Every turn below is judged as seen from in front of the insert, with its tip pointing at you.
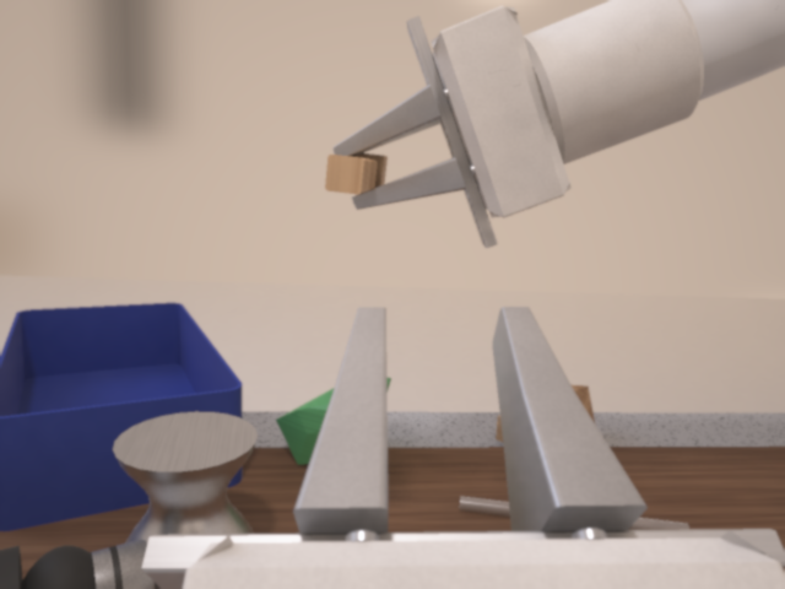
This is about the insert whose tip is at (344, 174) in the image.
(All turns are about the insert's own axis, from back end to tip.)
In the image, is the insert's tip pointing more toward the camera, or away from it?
Toward
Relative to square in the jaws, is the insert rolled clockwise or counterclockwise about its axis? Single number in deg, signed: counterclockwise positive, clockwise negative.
-27
